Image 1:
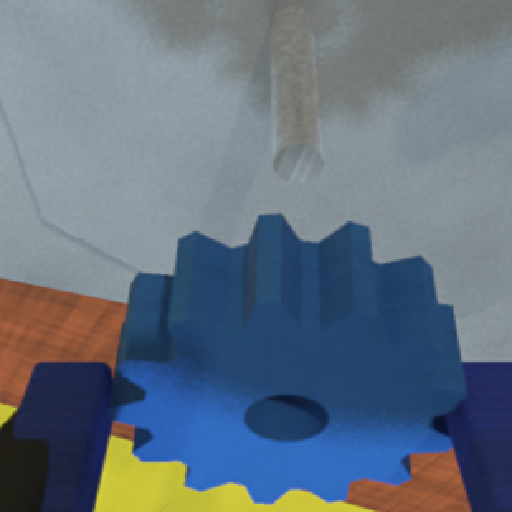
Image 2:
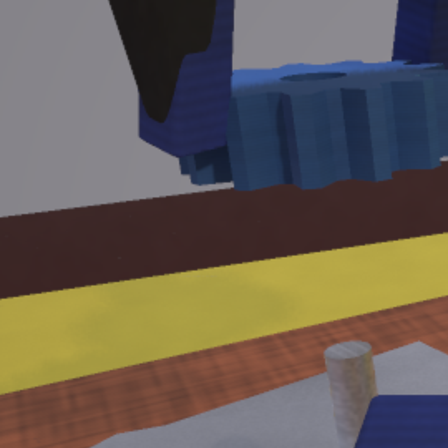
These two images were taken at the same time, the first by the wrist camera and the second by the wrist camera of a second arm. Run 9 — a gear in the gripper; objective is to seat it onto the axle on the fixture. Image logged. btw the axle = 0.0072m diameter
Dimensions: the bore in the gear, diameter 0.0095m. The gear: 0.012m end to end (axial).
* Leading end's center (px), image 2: (324, 160)
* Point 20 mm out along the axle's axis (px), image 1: (303, 266)
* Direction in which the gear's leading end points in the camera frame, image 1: [0.03, -0.74, 0.67]
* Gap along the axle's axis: 29.5 mm
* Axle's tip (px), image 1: (298, 163)
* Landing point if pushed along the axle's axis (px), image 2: (351, 343)
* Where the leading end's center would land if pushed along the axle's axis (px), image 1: (281, 172)
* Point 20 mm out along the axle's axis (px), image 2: (329, 226)
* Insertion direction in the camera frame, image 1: [0.00, -0.74, 0.67]
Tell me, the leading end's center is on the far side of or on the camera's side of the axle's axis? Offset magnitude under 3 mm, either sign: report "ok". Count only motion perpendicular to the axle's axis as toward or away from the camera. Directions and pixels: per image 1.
ok
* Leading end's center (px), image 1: (286, 332)
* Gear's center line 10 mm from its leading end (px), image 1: (286, 401)
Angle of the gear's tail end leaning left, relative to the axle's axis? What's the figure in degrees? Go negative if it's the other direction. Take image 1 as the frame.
1.6
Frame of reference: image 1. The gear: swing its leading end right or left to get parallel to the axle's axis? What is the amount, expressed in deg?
Left, 1.6°
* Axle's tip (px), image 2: (347, 349)
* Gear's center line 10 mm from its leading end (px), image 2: (315, 92)
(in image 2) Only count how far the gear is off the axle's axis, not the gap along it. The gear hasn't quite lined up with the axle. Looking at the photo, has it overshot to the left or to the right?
It has overshot to the right.
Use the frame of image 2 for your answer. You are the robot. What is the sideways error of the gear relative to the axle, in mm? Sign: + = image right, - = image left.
+0.6 mm
